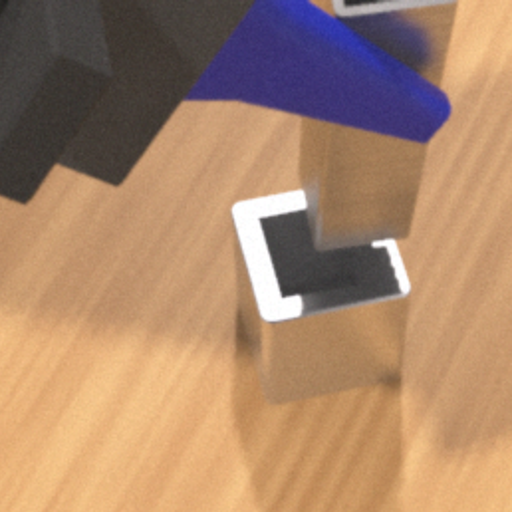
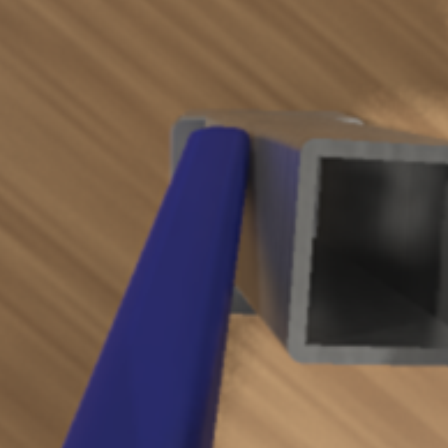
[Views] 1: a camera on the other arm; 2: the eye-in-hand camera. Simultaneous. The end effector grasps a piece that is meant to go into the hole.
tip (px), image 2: [266, 179]
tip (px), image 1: [353, 202]
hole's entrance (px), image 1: [319, 247]

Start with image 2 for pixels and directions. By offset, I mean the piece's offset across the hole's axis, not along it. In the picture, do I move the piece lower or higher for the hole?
Move it lower in the picture.
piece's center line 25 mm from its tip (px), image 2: [312, 204]
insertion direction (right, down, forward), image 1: [-0.01, 0.44, 0.90]
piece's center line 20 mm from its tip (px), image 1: [363, 125]
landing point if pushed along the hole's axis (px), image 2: [264, 172]
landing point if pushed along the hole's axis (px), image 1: [352, 238]
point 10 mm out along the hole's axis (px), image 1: [320, 206]
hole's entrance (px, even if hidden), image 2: [267, 217]

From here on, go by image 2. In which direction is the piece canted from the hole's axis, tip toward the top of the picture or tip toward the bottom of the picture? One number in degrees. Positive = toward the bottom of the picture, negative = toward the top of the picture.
0.1

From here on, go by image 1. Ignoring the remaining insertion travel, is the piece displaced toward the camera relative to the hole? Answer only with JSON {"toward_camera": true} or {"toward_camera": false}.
{"toward_camera": false}

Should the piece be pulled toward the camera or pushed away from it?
pulled
